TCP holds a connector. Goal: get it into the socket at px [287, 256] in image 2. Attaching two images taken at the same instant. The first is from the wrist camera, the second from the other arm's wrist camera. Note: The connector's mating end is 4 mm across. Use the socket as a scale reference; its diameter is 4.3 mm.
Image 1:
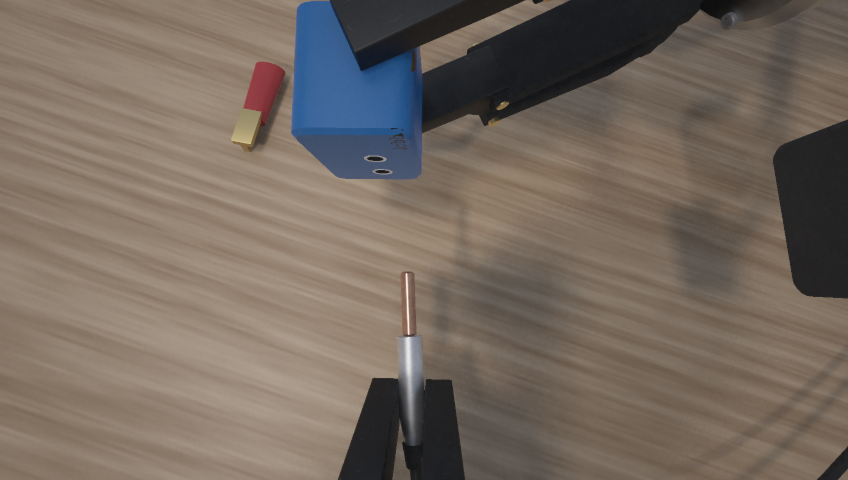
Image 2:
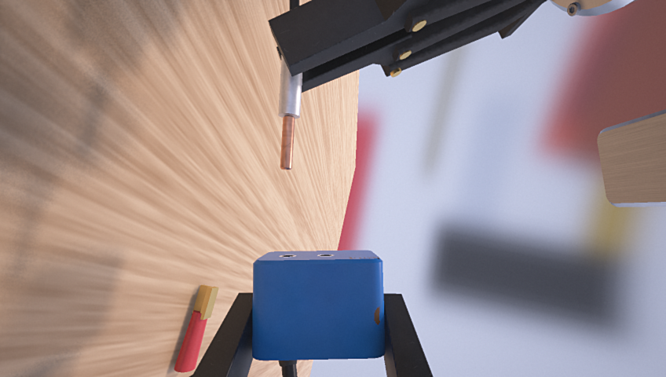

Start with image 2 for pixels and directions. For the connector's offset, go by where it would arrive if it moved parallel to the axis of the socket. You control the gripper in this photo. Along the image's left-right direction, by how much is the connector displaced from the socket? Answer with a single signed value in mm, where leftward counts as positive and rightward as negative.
+1 mm
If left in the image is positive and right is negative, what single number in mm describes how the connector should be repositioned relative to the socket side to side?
-1 mm
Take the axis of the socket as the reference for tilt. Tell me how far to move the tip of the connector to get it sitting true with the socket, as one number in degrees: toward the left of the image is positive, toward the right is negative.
-3.3°
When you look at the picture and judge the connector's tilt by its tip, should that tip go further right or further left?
The tip should go further right.
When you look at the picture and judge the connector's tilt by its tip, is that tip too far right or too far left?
The tip is too far left.
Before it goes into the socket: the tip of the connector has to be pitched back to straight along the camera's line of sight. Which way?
Toward the lens
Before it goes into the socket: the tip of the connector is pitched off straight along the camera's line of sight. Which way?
Away from the lens
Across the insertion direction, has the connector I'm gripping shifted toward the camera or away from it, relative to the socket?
It has shifted toward the camera.
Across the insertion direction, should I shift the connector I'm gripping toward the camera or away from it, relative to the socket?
I should shift it away from the camera.
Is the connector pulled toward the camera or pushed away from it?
pulled
